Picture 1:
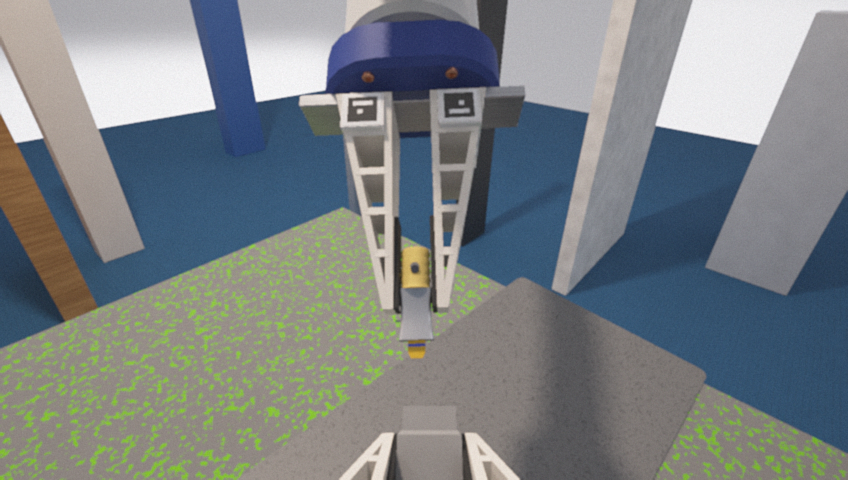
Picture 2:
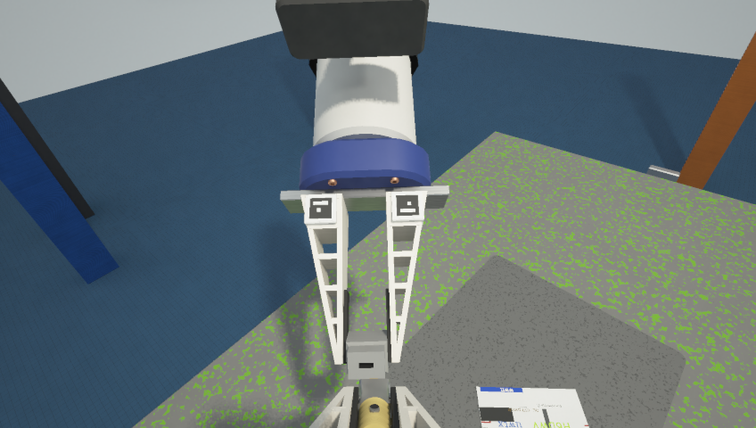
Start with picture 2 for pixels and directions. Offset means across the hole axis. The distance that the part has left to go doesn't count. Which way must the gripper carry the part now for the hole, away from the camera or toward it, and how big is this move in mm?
Away from the camera, 1.7 mm.

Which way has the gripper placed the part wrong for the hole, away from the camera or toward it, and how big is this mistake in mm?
Toward the camera, 1.7 mm.

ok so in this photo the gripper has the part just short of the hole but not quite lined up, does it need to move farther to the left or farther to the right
farther to the left

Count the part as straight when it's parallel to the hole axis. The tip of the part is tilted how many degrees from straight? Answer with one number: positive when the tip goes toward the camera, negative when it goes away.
-2°

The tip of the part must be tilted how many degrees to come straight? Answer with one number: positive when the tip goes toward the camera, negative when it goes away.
+2°

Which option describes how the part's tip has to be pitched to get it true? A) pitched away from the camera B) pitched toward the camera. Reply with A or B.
B
